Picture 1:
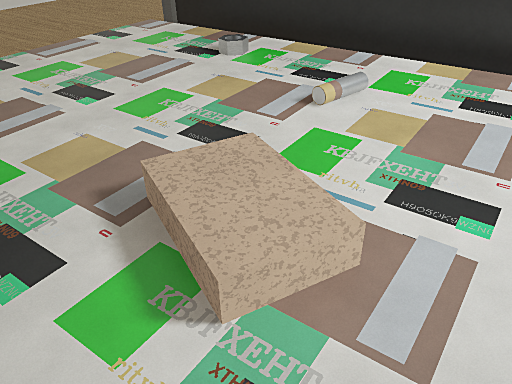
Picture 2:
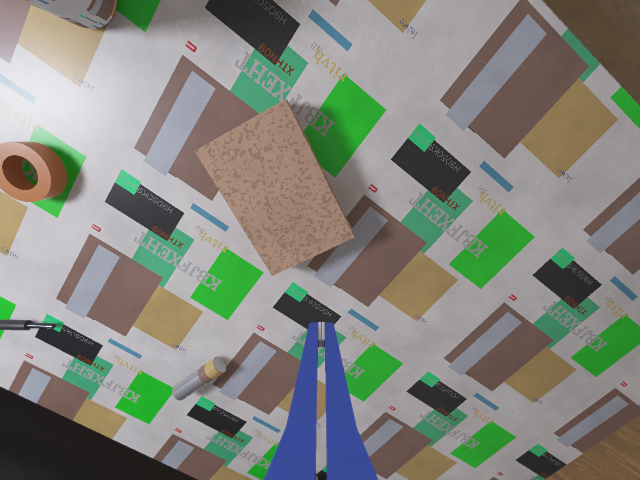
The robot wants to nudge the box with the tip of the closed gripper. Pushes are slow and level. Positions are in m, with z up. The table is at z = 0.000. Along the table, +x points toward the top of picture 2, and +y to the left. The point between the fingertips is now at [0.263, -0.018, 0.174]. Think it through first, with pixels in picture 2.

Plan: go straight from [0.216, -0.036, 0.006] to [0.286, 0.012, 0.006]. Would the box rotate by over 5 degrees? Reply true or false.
Center of mass: [280, 193]
Path: [339, 269] to [292, 205]
The line of the push goes through the center of mass.
That leaves almost no lever to turn it.
Answer: false
